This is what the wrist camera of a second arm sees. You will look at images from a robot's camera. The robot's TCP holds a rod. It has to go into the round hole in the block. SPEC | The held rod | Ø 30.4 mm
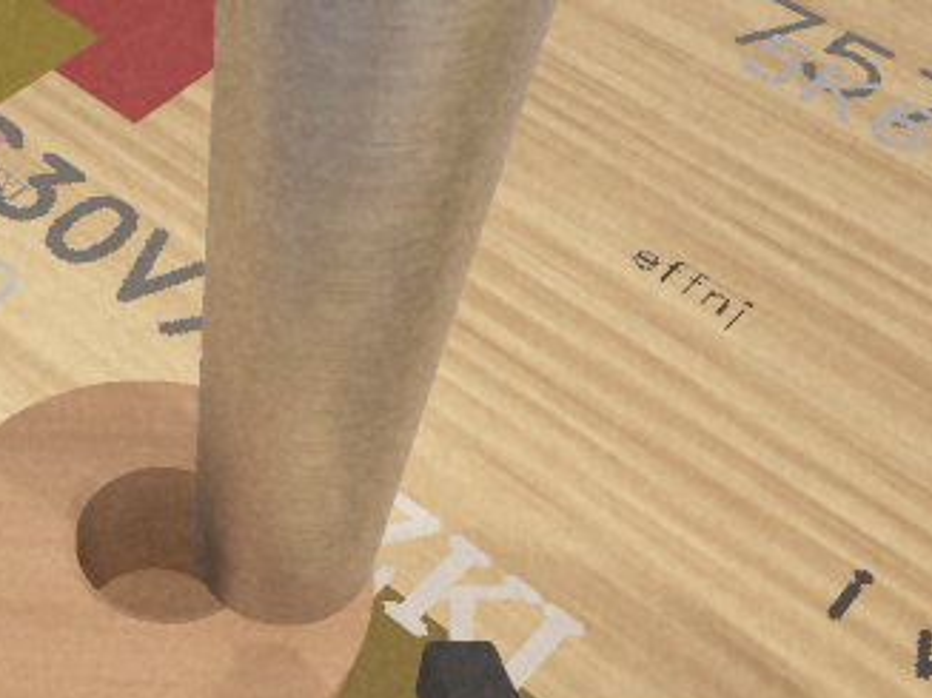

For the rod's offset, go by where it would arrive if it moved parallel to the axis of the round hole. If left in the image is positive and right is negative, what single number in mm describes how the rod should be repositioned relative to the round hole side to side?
+19.8 mm
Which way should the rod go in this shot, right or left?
It should go left.
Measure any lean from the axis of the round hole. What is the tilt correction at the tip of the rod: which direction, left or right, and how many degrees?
Left, 3°
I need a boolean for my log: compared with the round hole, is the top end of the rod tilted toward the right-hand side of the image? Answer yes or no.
no
